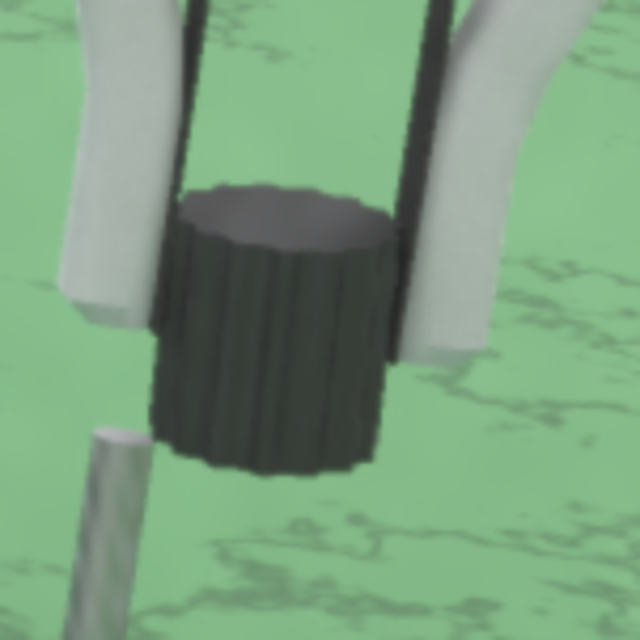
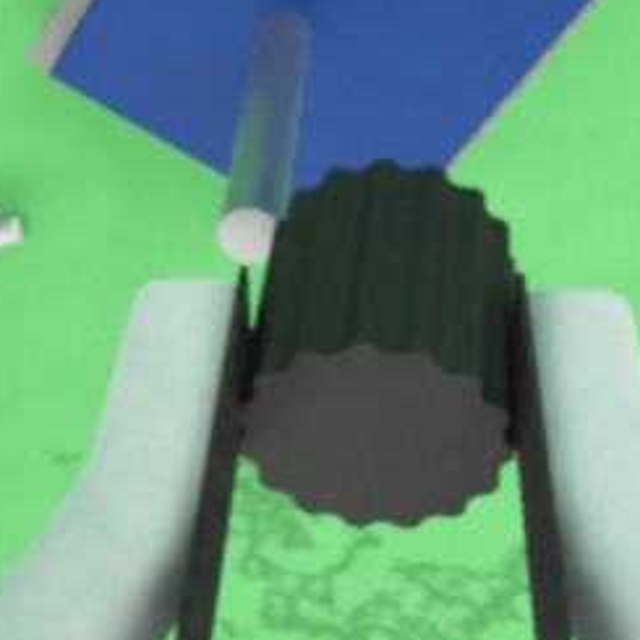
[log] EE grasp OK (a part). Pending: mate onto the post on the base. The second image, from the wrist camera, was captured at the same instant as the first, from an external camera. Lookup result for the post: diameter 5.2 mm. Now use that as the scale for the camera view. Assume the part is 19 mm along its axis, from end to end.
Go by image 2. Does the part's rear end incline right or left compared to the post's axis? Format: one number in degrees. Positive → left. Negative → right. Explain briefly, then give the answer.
Leading end at [392, 255]
10 mm back along its center line: [382, 348]
If it were straight, that would be at [391, 337]
The difference has a component of 7.4 px left
At about 14.16 px/mm, that's 7.4 / 14.16 = 0.5 mm
Its rear end leans asin(0.5 / 10) = 3° that way, so its leading end points right
So: +3
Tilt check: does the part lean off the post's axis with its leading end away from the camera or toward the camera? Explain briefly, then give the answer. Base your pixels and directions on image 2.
Leading end at [392, 255]
10 mm back along its center line: [382, 348]
If it were straight, that would be at [391, 337]
The difference has a component of 12.3 px away from the camera
At about 10.98 px/mm, that's 12.3 / 10.98 = 1.1 mm
Its rear end leans asin(1.1 / 10) = 6° that way, so its leading end points toward the camera
So: Toward
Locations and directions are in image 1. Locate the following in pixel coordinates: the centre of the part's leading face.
[262, 438]
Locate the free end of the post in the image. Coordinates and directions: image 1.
[124, 436]
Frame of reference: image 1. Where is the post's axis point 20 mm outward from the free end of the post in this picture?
[160, 195]
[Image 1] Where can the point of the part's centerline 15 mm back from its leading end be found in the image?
[281, 262]
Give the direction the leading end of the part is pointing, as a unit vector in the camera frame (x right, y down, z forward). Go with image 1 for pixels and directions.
[-0.08, 0.95, 0.29]
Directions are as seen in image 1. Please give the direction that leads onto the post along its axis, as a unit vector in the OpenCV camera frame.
[-0.14, 0.97, 0.18]
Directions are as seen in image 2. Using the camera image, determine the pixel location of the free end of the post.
[250, 236]
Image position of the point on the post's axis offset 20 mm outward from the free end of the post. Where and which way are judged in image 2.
[221, 411]
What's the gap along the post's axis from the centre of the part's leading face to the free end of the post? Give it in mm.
1.3 mm
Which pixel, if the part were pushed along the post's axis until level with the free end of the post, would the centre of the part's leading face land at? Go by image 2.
[392, 245]
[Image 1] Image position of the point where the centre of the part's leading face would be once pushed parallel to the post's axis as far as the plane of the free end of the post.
[259, 454]
